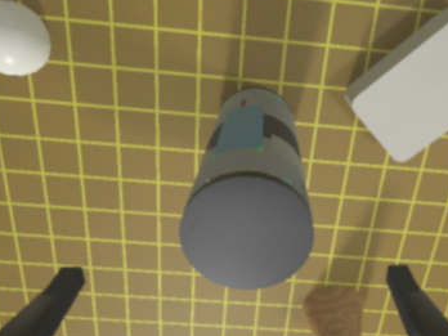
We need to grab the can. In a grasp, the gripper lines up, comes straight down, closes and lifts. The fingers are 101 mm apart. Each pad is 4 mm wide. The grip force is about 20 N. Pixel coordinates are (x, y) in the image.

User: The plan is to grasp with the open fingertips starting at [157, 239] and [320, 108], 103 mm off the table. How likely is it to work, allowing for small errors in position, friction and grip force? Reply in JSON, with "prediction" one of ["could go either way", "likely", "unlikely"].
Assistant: {"prediction": "could go either way"}
